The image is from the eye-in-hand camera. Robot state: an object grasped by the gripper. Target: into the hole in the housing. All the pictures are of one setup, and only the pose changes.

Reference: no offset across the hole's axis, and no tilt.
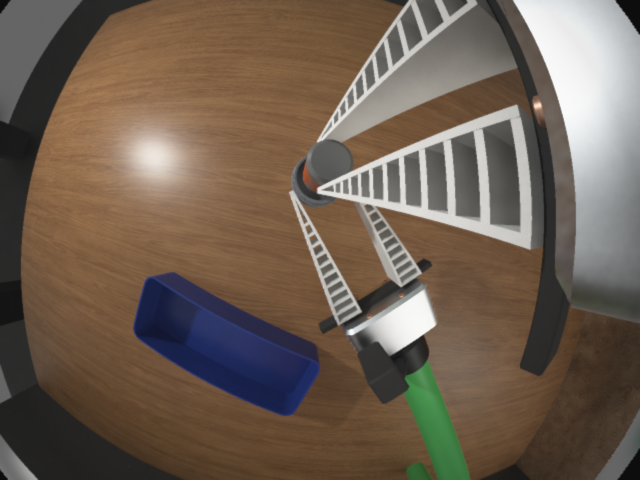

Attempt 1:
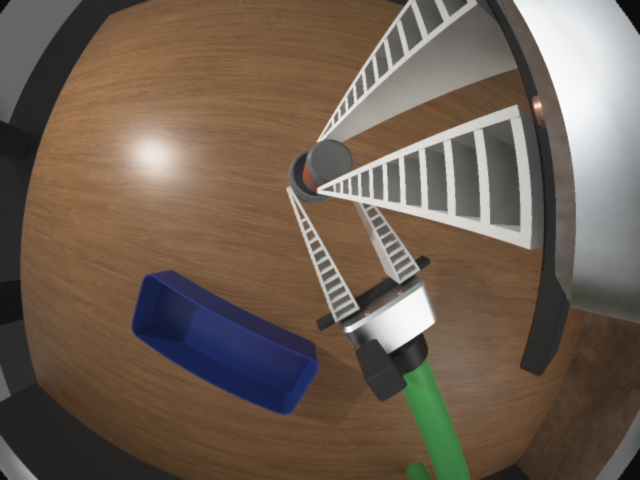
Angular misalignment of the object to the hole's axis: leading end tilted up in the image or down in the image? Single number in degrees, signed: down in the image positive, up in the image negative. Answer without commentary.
0

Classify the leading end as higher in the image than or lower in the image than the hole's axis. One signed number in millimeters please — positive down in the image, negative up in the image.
3.2

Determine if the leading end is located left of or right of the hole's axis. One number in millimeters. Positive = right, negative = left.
2.4

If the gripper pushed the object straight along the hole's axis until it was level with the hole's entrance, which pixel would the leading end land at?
(320, 177)

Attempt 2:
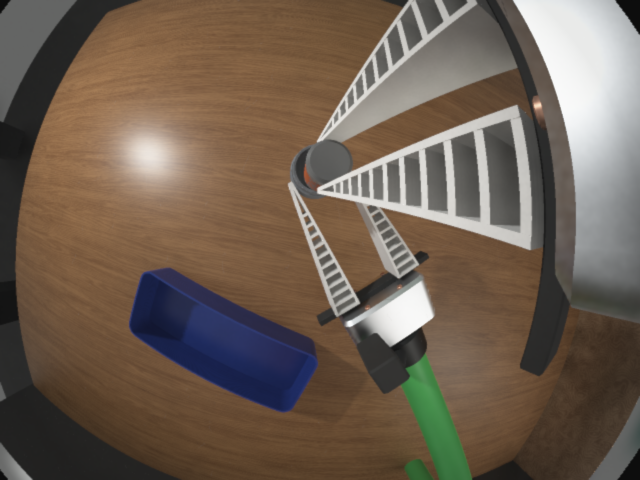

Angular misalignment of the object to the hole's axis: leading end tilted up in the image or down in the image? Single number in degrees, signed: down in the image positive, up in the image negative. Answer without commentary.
-1

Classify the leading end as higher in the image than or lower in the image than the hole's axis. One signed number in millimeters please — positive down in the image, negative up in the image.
6.3

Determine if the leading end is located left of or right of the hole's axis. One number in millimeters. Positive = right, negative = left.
1.5

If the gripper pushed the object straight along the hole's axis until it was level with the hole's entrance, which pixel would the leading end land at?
(320, 176)

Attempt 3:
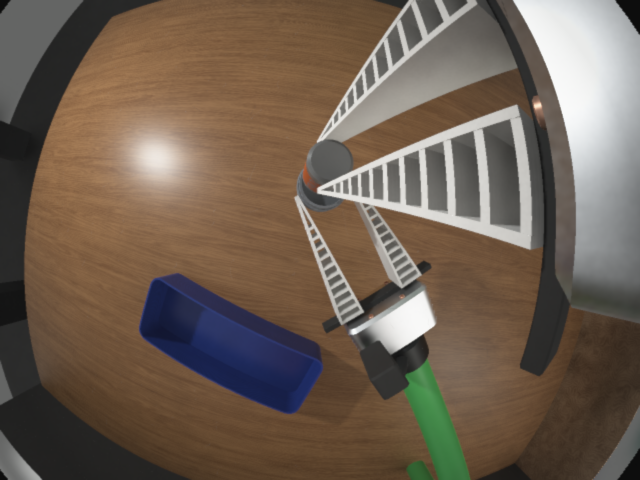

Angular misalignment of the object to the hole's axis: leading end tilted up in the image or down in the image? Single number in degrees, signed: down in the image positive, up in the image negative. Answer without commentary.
0

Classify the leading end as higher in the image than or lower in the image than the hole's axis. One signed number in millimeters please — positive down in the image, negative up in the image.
-3.3

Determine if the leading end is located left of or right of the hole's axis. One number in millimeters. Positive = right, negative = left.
-4.4

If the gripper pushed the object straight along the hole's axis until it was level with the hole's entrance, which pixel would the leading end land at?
(318, 179)

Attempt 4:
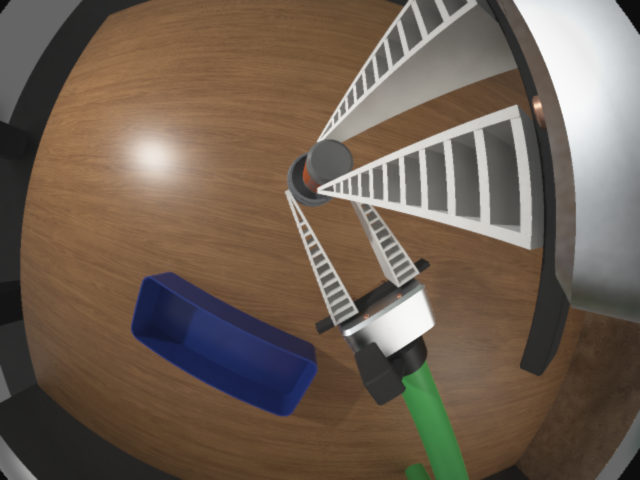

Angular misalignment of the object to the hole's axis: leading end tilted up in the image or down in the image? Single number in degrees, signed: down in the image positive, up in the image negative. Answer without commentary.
0

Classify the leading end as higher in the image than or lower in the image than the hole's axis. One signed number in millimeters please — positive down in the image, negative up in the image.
0.7

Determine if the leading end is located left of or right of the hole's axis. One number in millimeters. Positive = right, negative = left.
3.3

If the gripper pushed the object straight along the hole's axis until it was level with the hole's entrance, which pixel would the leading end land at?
(320, 177)

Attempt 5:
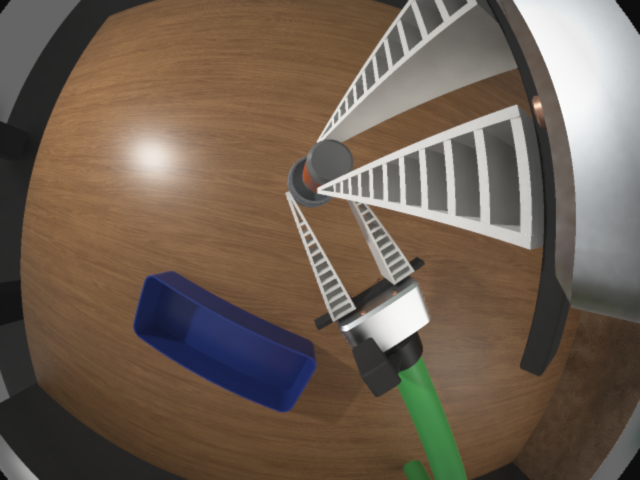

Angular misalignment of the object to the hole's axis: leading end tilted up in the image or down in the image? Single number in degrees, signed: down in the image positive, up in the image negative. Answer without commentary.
0

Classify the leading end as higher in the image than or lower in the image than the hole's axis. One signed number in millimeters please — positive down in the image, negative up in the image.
0.4

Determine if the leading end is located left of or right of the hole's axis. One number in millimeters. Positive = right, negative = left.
2.6

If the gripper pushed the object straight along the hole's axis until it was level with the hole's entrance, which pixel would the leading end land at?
(318, 179)

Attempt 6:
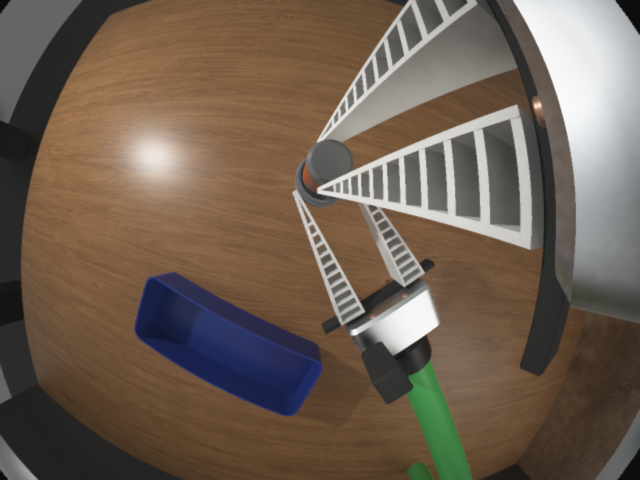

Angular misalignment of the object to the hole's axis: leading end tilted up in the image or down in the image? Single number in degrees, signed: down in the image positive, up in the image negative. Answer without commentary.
0

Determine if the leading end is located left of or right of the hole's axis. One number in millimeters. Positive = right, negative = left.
-2.8

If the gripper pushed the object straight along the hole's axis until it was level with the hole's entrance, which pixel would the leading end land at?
(320, 176)
